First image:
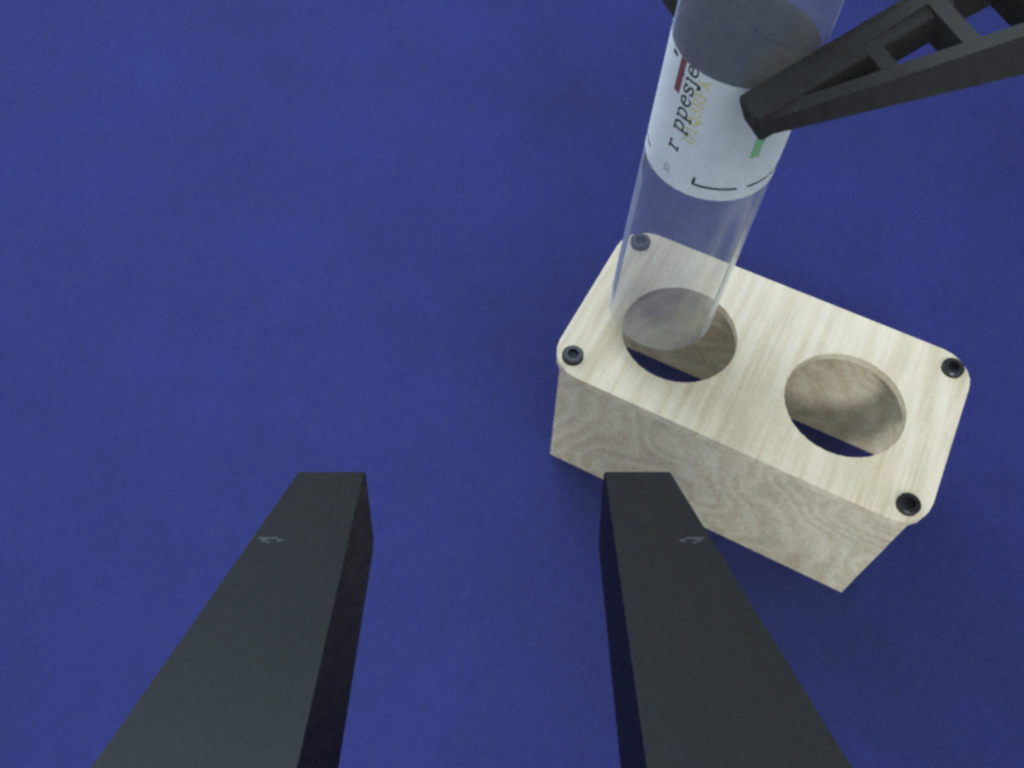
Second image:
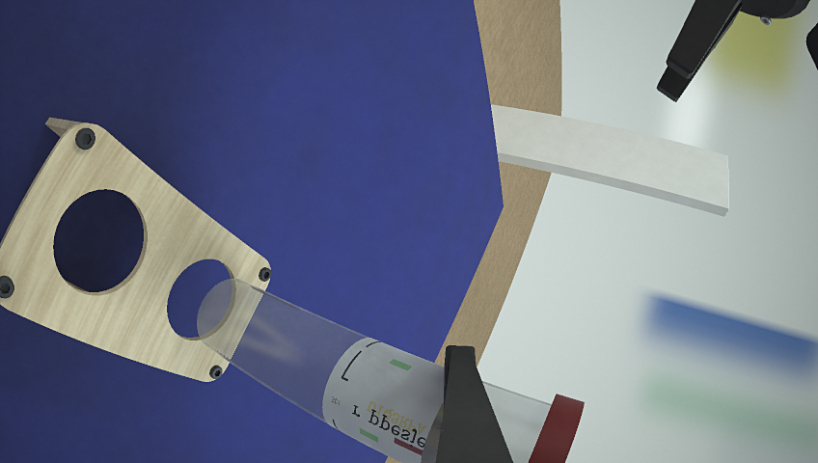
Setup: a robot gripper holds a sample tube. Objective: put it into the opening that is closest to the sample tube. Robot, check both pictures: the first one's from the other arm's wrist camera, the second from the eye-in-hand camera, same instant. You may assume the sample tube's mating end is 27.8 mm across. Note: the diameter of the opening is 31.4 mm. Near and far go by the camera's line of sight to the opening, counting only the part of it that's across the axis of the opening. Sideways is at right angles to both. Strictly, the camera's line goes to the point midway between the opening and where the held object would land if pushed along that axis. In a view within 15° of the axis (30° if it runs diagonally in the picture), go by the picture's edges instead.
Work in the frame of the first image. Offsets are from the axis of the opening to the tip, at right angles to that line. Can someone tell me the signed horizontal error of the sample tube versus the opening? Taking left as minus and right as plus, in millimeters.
-7 mm
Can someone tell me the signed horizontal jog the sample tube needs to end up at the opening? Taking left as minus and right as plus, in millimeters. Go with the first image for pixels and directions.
+7 mm
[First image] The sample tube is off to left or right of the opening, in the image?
Left
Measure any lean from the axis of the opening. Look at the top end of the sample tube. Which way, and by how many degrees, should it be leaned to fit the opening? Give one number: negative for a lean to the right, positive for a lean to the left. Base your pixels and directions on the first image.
+2°
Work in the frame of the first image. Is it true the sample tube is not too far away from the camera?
No
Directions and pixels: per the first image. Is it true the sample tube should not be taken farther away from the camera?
Yes
